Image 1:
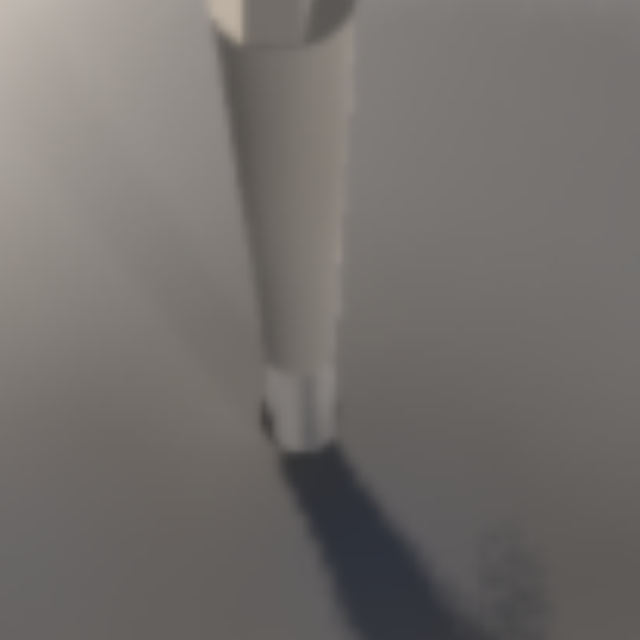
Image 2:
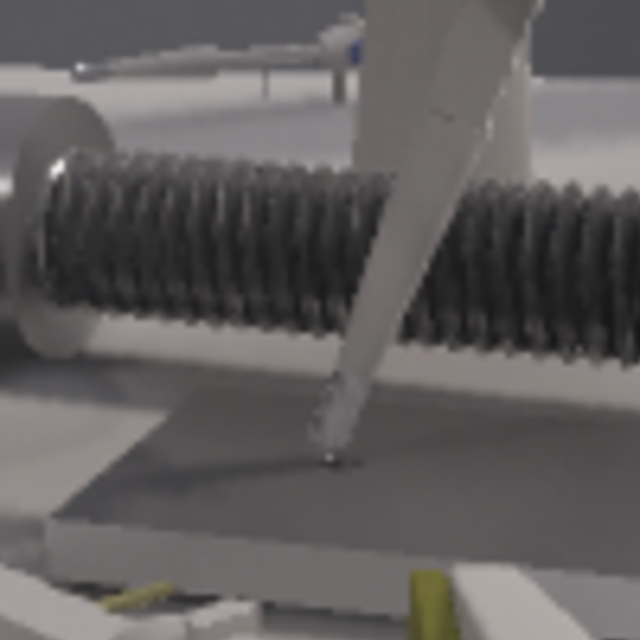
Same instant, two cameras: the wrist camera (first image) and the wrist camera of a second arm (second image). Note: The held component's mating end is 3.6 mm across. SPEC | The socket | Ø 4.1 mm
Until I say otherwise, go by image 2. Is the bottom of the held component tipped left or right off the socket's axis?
left

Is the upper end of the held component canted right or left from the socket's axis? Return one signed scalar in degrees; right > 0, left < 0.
+21

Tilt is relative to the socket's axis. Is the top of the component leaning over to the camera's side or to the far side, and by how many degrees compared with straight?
To the far side, 3 degrees.

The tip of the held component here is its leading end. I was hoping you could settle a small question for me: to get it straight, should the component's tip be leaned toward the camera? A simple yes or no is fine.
No

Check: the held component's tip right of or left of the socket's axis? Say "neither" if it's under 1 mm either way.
left

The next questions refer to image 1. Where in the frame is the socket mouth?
[299, 414]

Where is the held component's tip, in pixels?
[302, 427]

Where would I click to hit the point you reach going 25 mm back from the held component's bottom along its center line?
[287, 99]

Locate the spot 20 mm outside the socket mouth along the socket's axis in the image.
[324, 288]

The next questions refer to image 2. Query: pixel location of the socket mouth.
[339, 462]

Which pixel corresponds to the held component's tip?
[326, 442]

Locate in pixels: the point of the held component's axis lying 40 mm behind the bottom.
[491, 26]

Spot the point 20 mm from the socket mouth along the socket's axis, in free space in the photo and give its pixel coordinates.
[342, 248]

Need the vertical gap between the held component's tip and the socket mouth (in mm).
1.9 mm

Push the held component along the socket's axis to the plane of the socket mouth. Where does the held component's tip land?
[325, 461]

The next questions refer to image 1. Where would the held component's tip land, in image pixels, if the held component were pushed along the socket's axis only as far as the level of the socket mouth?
[300, 437]

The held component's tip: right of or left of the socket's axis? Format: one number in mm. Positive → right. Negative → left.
+0.3

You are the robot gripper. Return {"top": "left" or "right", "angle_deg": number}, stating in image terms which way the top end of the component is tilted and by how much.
{"top": "left", "angle_deg": 9}

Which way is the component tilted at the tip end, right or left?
Right
